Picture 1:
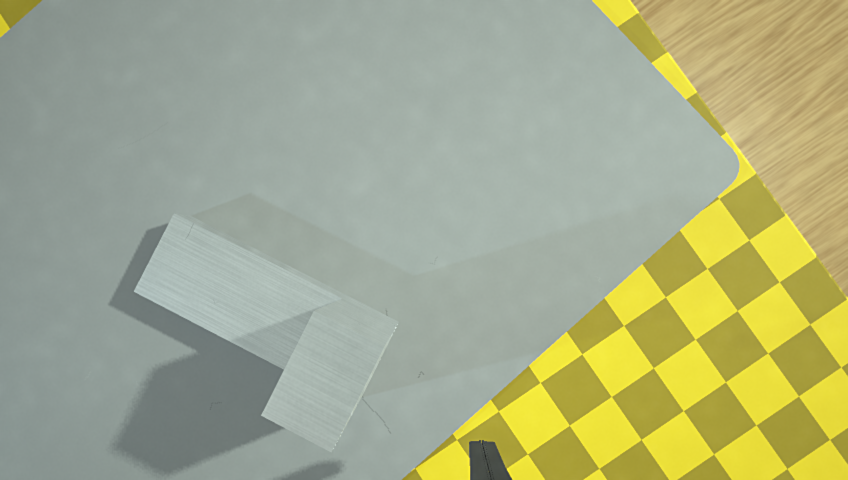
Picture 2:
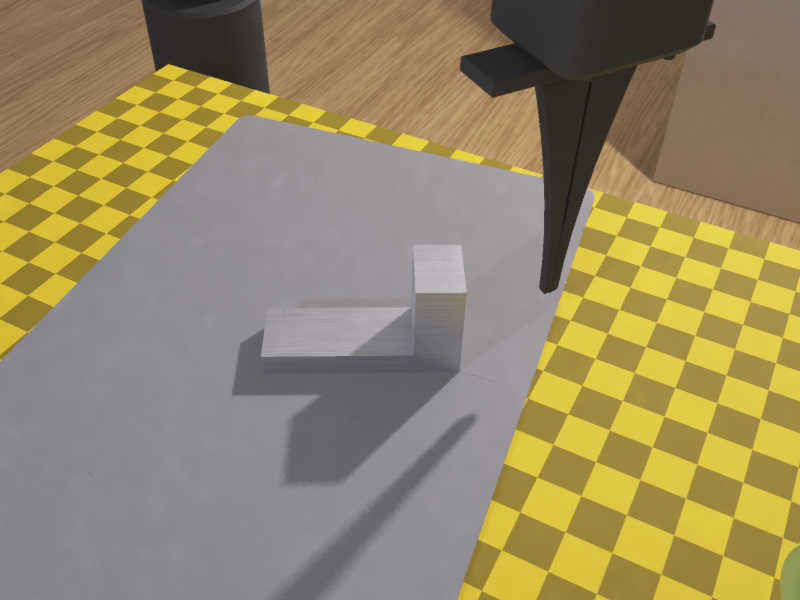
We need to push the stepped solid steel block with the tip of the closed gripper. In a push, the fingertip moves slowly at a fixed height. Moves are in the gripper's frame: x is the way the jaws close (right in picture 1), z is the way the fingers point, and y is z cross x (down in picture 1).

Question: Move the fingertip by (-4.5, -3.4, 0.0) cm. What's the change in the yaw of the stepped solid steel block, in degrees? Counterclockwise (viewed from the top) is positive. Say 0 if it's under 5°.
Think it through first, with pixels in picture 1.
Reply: The push goes from (481, 446) to (332, 330).
In picture 1, it goes mostly left.
The center of mass is at (297, 330). Projected to the push's height, it's at (277, 340).
The push's line passes above the center of mass.
Pushing left, above the center of mass, turns it counterclockwise.
Answer: 13
